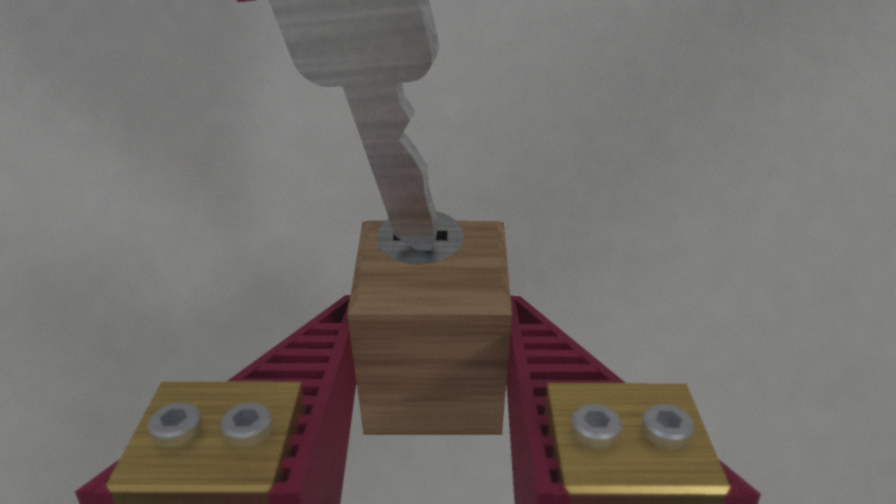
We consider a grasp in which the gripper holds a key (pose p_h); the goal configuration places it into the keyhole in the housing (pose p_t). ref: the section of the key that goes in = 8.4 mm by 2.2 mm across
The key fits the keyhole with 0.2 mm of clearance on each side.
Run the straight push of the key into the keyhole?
Not yet. Tilt the key's tail end 12° to the right, pivoting on its tip. Roll it 16° anticlockwise, as seen from its tail end. Move the key 0.9 mm to the left and 3.2 mm further from the camera. Then guide it straight in.
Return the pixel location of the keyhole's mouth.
[420, 235]
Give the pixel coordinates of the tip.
[425, 245]
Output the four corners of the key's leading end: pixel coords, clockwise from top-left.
[420, 241], [435, 241], [431, 250], [416, 250]
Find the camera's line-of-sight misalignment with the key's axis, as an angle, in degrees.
51
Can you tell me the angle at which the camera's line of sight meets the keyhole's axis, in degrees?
51
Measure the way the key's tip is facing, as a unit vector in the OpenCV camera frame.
[0.21, 0.73, 0.65]
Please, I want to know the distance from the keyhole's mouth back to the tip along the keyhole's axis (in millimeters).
0.5
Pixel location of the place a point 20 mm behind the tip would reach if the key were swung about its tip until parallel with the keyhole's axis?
[422, 138]
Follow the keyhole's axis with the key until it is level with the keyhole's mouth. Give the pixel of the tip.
[425, 248]
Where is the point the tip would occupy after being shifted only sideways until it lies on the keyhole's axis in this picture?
[420, 233]
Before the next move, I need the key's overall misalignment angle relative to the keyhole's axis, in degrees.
13
